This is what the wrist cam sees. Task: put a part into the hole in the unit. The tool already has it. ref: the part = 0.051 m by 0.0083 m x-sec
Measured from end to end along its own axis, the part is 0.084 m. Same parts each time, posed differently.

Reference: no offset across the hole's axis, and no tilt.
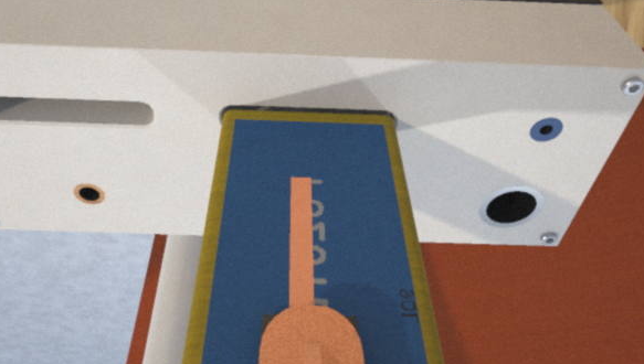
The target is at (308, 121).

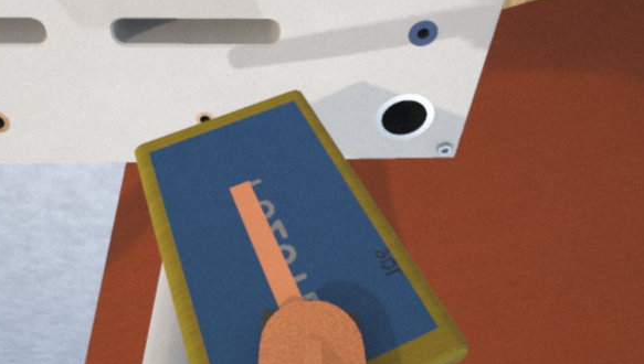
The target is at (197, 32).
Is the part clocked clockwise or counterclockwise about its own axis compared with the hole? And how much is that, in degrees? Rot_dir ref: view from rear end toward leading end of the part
10° counterclockwise

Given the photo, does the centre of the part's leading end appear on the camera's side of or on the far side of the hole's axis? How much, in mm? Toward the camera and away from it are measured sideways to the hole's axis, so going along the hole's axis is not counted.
12.3 mm to the far side

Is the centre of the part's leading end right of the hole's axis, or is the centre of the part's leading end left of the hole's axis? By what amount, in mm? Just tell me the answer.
9.6 mm right
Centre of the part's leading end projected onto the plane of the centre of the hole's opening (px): (224, 68)

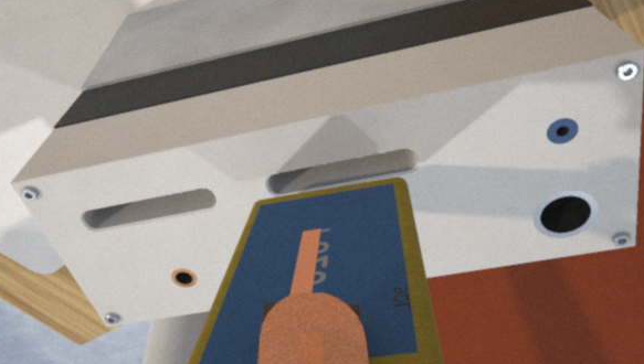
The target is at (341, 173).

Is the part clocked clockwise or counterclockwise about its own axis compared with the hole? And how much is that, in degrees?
1° clockwise

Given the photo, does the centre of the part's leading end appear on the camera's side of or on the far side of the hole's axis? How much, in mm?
1.3 mm to the far side

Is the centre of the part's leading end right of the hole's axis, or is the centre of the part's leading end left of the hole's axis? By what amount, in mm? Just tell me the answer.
4.1 mm left

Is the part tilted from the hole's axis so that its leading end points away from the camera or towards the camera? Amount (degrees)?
14° away
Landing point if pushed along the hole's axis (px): (329, 176)

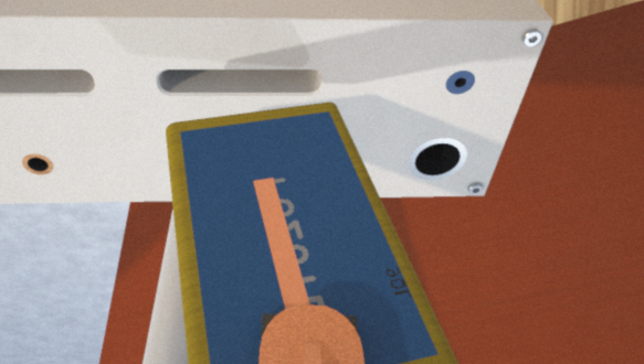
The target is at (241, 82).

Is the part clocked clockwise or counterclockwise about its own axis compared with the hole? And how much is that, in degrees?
1° counterclockwise

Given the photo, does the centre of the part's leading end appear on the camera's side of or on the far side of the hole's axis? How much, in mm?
0.0 mm

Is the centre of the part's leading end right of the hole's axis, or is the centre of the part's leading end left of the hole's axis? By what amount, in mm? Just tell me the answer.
4.0 mm right

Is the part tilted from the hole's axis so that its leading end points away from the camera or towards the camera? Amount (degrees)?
0°
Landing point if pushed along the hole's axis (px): (253, 82)

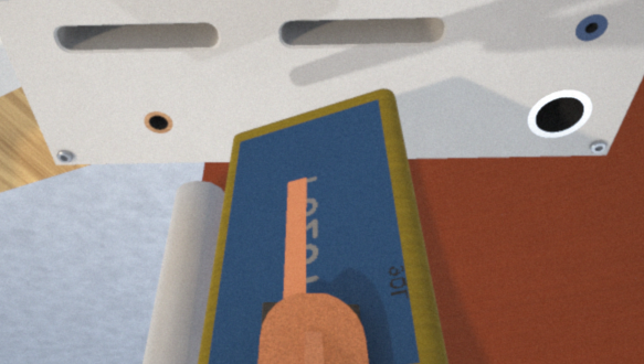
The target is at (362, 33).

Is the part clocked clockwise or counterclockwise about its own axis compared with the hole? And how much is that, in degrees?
21° counterclockwise

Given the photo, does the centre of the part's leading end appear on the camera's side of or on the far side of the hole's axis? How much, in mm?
12.3 mm to the far side

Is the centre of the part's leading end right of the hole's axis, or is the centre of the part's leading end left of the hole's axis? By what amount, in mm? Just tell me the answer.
18.0 mm left
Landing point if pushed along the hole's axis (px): (310, 70)
